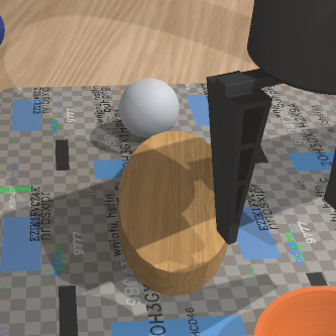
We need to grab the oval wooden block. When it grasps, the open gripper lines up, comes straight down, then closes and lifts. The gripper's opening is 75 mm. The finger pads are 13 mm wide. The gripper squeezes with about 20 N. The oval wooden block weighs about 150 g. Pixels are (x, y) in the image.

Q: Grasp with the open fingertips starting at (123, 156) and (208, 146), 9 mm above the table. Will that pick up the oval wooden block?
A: No
